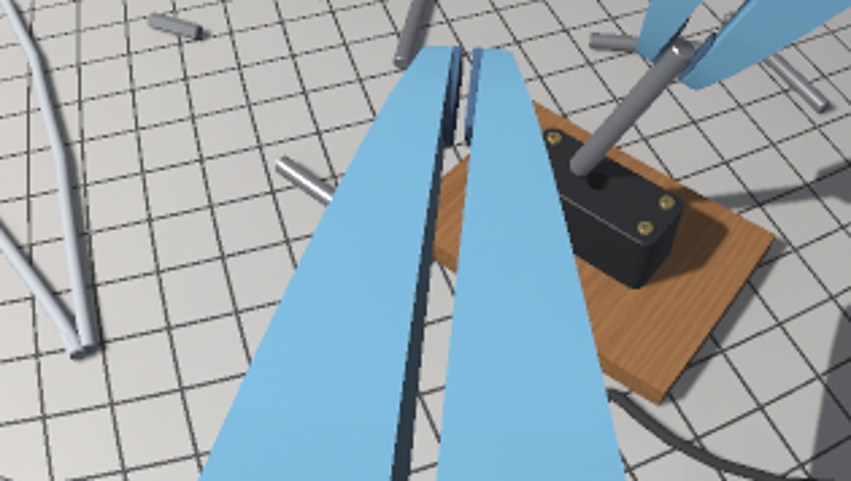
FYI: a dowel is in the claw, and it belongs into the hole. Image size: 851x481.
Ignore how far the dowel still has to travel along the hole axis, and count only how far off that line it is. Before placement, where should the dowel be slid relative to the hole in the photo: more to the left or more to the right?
It should be slid more to the right.
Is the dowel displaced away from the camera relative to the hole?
Yes
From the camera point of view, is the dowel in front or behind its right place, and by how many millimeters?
Behind, 2.2 mm
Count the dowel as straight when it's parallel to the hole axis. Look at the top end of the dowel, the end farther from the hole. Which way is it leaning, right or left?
Right
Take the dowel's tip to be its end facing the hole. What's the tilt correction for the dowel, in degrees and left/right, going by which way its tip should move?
20° right
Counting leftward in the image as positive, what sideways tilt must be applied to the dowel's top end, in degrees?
20°
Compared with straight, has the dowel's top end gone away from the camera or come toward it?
Toward
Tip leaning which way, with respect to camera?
Away from the camera.
